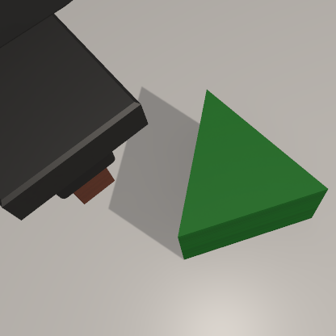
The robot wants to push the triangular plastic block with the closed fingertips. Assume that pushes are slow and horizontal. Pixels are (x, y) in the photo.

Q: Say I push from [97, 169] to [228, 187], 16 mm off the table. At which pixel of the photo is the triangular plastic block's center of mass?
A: [235, 184]

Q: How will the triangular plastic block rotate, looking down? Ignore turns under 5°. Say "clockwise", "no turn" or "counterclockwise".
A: no turn
